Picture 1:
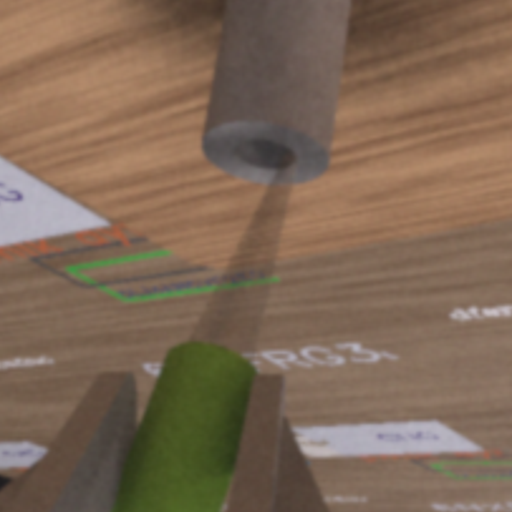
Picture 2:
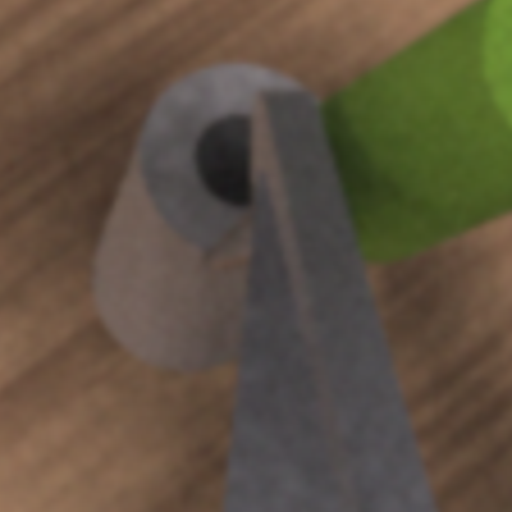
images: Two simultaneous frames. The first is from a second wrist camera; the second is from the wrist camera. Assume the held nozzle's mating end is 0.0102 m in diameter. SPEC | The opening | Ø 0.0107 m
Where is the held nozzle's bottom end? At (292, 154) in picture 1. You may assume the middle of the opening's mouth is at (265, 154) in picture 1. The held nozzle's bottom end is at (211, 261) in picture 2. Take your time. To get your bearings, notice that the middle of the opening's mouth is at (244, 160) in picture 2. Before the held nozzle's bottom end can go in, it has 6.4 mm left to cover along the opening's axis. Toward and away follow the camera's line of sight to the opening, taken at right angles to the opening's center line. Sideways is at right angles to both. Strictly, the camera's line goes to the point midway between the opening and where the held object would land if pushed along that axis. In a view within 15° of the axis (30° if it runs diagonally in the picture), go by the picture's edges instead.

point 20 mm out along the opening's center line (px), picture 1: (249, 259)
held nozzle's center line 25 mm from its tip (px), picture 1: (246, 282)
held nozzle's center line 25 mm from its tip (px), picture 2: (303, 211)
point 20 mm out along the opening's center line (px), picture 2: (282, 86)
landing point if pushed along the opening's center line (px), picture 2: (200, 281)
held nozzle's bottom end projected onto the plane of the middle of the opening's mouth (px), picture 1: (297, 119)
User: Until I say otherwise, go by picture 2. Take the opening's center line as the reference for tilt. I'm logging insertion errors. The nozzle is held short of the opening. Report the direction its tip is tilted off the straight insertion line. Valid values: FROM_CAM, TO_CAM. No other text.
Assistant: FROM_CAM
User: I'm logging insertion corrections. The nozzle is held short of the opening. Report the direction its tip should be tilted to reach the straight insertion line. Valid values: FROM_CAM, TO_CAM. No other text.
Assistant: TO_CAM
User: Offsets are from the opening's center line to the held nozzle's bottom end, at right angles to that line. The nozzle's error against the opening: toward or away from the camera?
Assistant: Toward
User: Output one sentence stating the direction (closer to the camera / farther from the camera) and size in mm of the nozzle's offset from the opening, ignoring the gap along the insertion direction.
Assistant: The nozzle is 14.3 mm closer to the camera.
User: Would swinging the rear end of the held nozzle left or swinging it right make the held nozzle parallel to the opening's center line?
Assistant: left
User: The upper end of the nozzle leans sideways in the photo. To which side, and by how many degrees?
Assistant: Right, 12°
